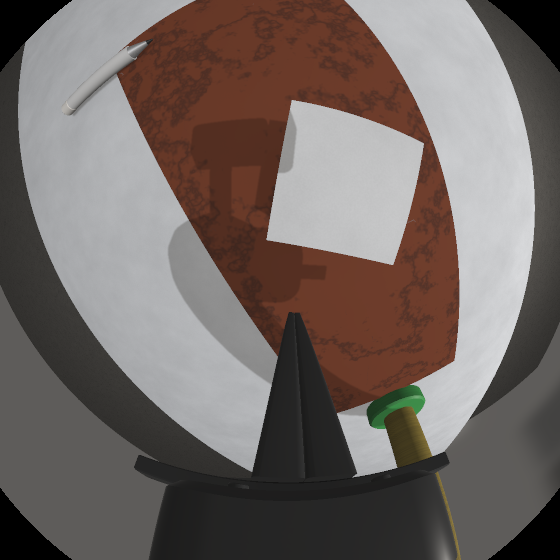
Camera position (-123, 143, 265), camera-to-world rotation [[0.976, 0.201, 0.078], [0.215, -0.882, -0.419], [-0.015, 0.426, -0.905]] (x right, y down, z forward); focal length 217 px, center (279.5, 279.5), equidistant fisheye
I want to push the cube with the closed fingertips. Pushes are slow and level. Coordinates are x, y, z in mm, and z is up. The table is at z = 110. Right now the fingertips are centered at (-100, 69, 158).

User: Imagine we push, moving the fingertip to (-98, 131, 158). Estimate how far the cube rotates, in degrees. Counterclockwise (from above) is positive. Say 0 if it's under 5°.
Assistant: 0

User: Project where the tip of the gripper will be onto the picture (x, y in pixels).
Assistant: (326, 220)

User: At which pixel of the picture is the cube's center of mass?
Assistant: (335, 183)

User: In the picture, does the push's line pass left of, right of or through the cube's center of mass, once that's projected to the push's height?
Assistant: Through it

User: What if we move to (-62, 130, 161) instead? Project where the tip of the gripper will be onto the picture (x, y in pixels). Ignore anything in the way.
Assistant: (389, 241)

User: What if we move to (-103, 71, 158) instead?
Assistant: (289, 317)
